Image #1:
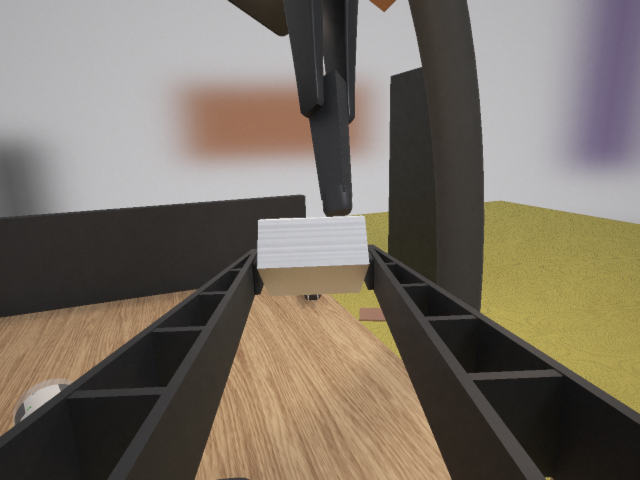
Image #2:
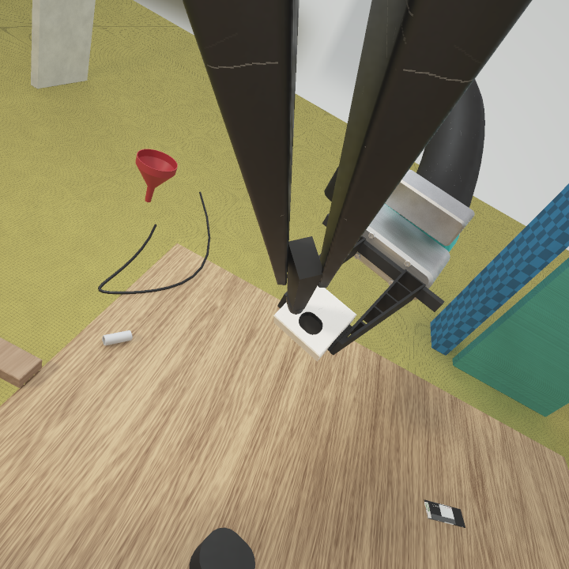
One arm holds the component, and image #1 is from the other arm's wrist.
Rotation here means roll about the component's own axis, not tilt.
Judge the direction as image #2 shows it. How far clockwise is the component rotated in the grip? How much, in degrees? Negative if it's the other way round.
-19
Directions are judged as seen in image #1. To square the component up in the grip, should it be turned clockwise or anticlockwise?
anticlockwise
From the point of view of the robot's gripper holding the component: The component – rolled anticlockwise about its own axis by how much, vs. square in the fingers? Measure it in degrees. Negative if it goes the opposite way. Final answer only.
19
